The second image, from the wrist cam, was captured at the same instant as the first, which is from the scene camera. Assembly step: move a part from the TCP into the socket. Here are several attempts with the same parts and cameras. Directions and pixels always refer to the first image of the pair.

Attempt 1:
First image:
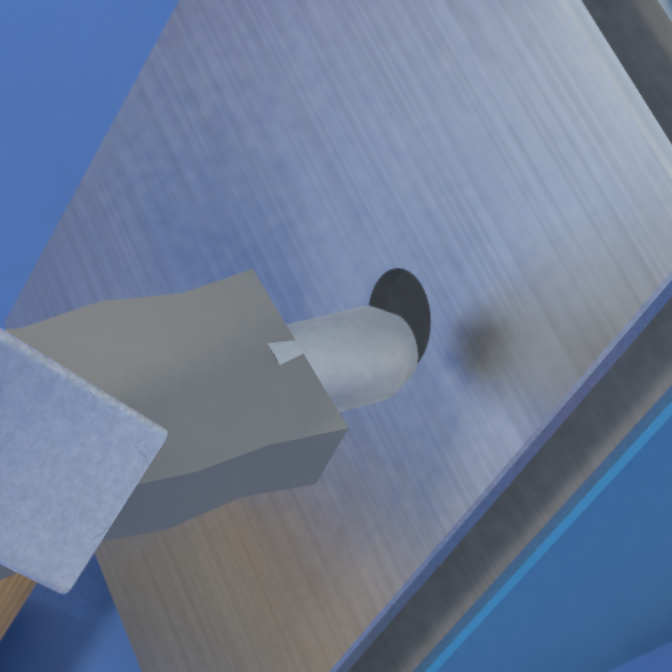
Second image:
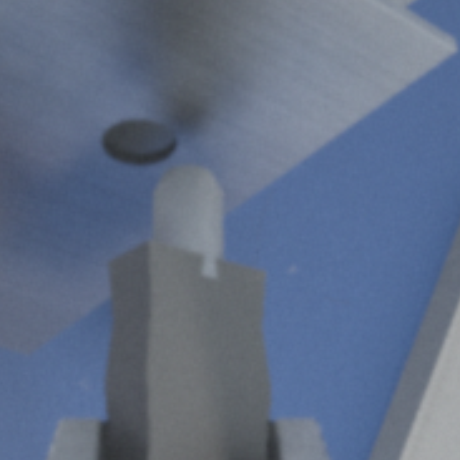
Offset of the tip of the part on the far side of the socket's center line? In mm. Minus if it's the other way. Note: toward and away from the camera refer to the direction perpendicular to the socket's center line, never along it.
-6.6
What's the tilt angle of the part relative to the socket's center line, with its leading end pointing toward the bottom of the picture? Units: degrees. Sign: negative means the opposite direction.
-9
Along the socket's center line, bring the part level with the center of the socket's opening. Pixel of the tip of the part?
[438, 344]
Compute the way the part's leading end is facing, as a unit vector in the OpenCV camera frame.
[0.75, -0.20, 0.64]
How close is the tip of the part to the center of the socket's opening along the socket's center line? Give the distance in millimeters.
5.3 mm

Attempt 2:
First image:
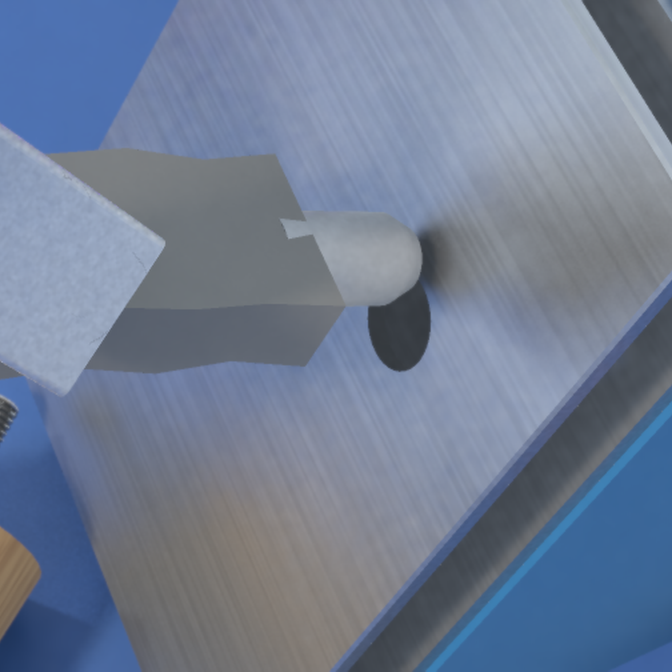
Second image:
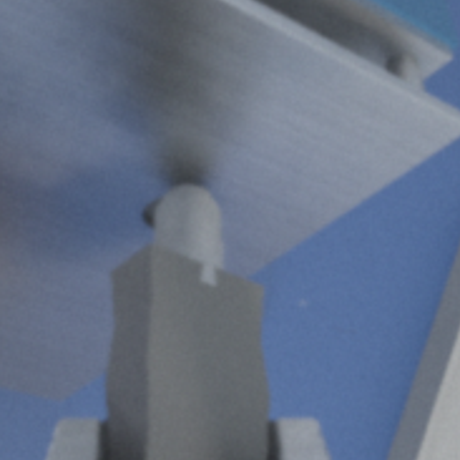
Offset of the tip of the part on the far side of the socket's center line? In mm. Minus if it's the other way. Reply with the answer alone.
-3.4
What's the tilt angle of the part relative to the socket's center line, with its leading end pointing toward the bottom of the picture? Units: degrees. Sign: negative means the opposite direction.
1
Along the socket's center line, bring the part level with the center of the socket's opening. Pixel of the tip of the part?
[416, 258]
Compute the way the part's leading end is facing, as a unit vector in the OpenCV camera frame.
[0.76, -0.02, 0.65]
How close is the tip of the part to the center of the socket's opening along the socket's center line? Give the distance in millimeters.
1.8 mm

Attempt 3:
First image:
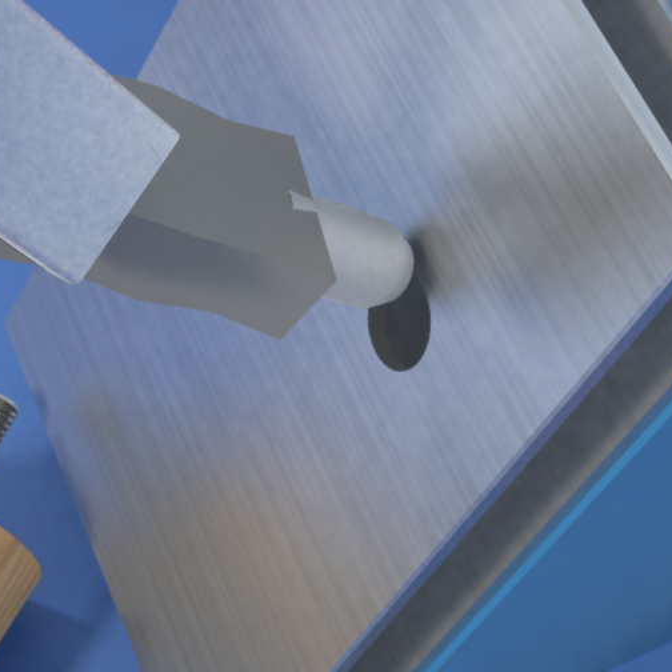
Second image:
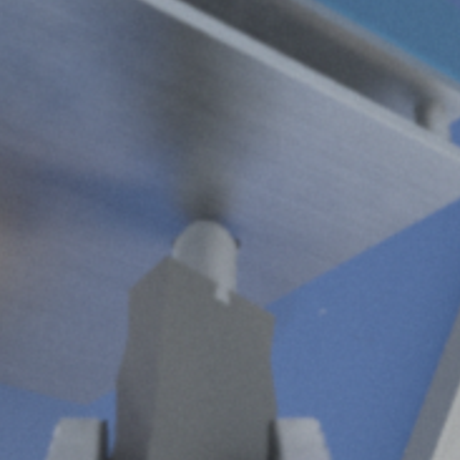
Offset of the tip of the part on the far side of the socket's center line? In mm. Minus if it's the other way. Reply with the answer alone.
-1.4
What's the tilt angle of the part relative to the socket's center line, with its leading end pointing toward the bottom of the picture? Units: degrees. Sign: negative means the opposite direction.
15
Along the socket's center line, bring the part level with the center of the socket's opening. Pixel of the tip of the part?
[404, 270]
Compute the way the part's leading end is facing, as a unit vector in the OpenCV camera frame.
[0.71, 0.23, 0.67]
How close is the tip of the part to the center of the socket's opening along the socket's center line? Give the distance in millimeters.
1.6 mm

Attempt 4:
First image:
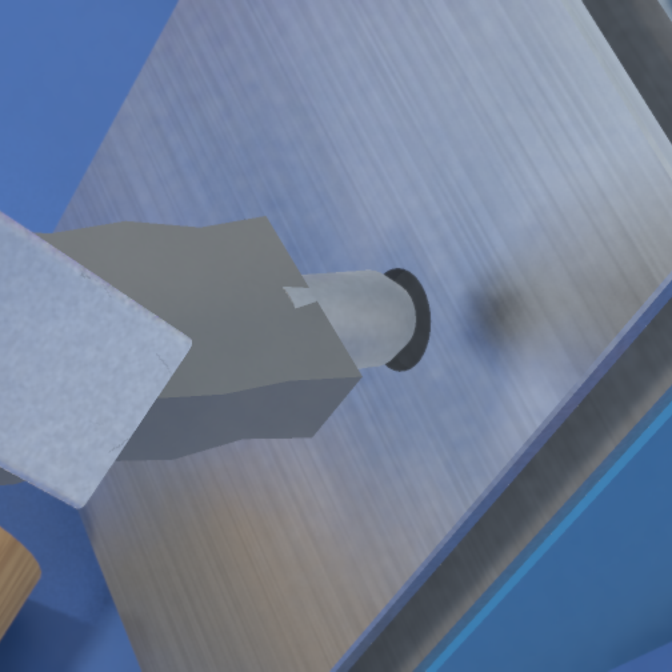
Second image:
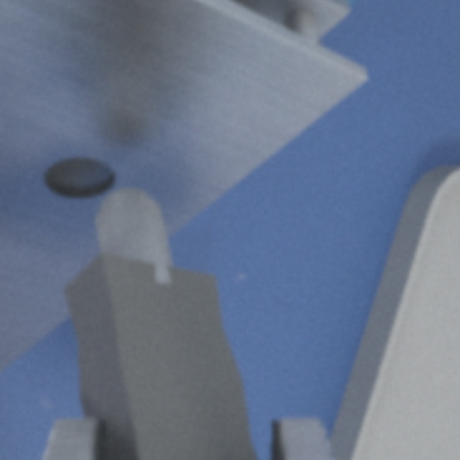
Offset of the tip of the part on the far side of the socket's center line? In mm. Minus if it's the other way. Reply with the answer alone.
-7.4
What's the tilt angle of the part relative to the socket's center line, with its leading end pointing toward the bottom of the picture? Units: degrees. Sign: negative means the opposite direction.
-2
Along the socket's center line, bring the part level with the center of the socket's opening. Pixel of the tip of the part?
[441, 314]
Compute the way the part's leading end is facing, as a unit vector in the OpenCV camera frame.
[0.64, -0.07, 0.76]
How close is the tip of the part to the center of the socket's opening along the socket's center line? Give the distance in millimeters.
6.5 mm
